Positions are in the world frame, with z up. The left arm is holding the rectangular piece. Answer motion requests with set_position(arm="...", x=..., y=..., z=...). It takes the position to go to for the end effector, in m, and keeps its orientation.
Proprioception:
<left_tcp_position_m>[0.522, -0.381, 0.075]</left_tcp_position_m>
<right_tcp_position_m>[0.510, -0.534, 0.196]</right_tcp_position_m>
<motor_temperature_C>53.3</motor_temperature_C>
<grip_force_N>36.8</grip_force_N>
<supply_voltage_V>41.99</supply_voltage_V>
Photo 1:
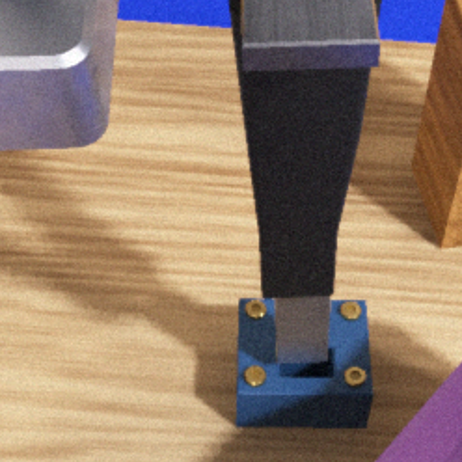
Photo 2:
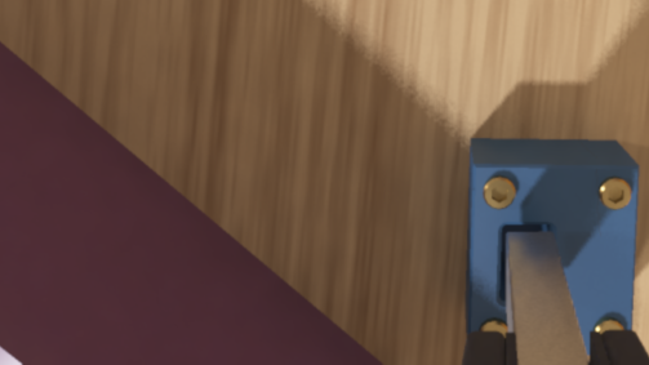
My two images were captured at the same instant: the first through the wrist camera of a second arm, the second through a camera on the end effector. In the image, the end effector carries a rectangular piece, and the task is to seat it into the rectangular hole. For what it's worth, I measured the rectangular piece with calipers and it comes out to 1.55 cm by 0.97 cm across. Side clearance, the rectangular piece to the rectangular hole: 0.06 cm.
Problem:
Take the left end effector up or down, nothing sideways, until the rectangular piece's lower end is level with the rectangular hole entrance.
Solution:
set_position(arm="left", x=0.522, y=-0.381, z=0.068)
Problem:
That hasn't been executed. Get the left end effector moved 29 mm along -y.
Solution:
set_position(arm="left", x=0.522, y=-0.410, z=0.075)
